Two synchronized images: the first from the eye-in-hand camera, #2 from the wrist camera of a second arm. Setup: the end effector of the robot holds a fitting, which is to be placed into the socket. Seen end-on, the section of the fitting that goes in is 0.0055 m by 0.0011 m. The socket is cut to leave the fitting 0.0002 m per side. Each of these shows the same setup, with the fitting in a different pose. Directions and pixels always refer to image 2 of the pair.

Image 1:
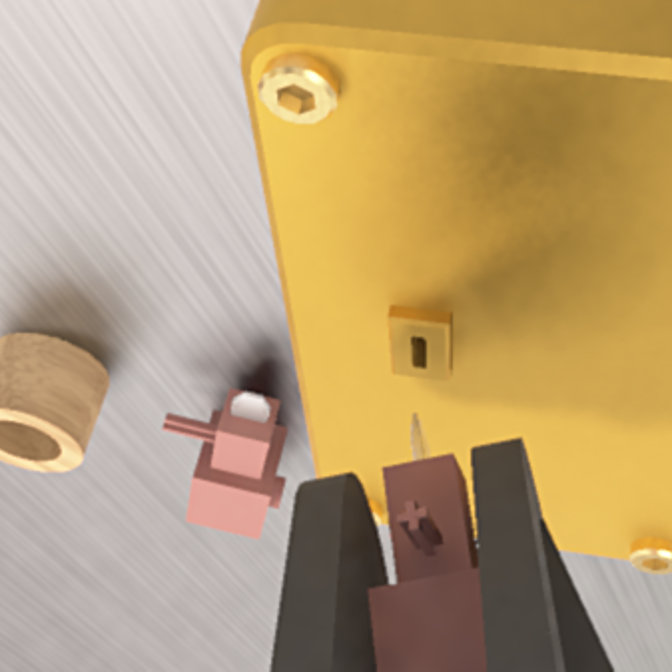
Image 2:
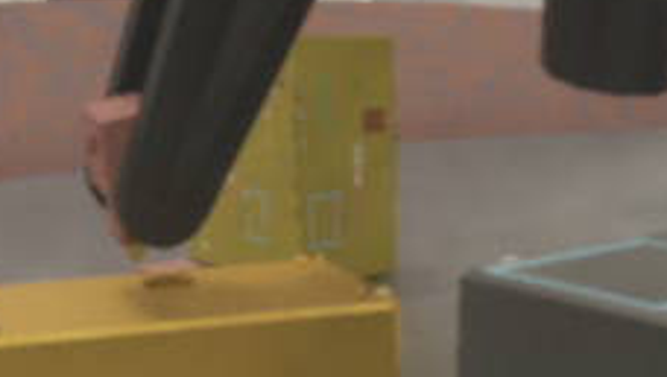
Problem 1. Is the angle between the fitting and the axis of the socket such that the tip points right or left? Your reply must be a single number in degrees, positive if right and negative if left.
3
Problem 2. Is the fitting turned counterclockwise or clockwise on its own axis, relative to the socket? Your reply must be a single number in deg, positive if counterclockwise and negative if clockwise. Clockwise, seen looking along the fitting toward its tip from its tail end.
10
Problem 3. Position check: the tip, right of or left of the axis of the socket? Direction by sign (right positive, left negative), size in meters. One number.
-0.0065
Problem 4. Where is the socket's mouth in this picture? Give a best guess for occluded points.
(167, 275)
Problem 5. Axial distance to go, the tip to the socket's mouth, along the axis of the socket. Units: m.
0.0037 m

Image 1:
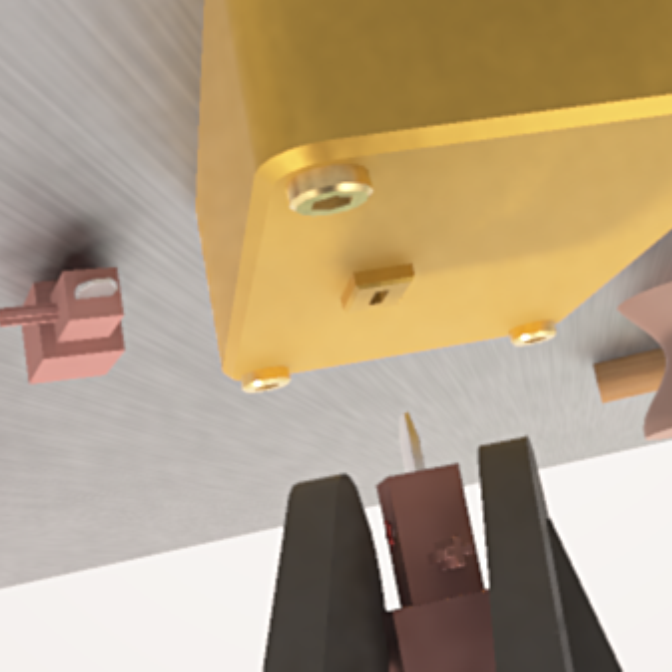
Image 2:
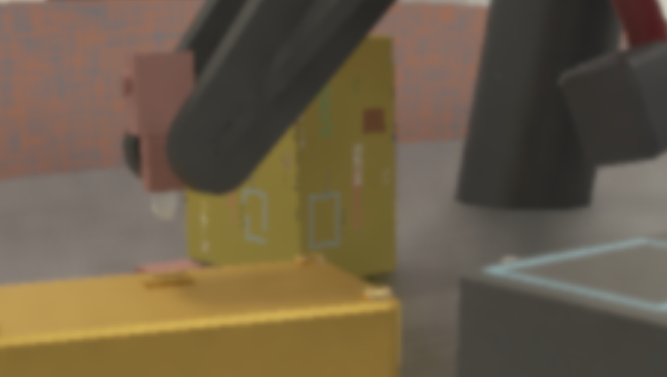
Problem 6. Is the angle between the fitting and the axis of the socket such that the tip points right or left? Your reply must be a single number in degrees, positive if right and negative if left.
0
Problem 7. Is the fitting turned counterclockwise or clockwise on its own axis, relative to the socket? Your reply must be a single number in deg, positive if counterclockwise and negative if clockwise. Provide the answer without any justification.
0
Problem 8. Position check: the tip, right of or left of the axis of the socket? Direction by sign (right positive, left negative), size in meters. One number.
0.0001
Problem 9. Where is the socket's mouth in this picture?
(167, 275)
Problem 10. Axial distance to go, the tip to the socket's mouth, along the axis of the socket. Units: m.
0.0125 m

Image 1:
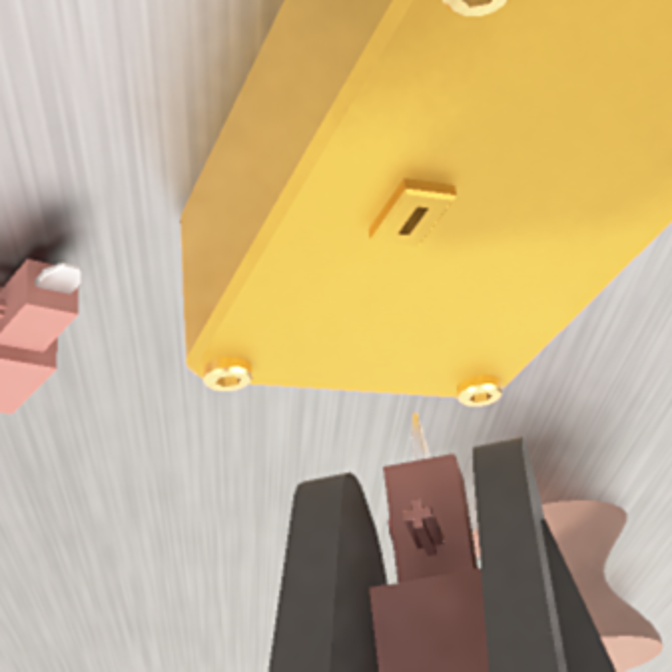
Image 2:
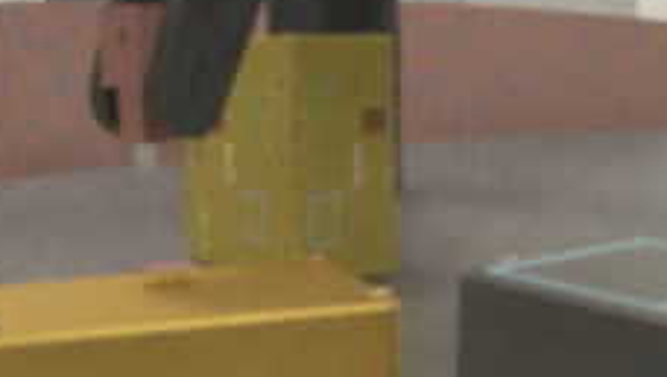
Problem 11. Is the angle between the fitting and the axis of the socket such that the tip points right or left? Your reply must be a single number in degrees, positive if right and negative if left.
0
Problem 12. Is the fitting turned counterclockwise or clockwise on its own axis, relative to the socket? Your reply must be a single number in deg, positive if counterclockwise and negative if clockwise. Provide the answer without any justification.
32
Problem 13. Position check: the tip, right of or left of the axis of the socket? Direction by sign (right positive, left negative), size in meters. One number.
-0.0033
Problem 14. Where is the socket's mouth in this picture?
(167, 275)
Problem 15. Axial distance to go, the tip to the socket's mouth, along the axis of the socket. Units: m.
0.0228 m
